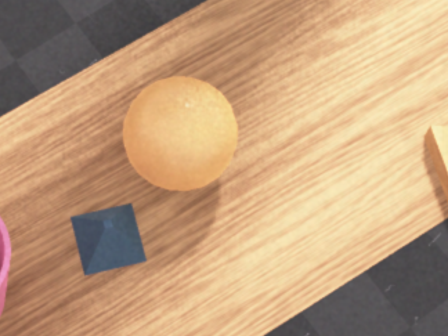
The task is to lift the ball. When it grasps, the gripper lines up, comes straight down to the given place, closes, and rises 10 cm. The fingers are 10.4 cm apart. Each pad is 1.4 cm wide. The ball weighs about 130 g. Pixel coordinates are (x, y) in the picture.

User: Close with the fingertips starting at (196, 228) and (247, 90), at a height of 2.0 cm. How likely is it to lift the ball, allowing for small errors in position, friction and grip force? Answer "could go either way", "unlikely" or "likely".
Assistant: unlikely
